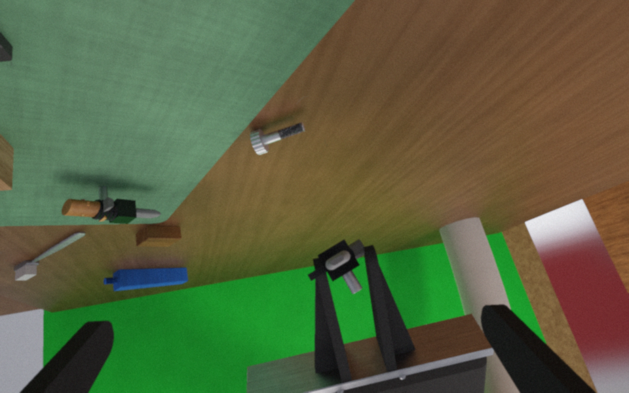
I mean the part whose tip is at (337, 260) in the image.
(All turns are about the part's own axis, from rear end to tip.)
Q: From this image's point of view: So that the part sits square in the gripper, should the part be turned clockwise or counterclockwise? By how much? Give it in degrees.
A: Clockwise, 17°
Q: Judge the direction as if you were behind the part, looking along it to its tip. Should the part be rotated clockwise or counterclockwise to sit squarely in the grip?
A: Counterclockwise
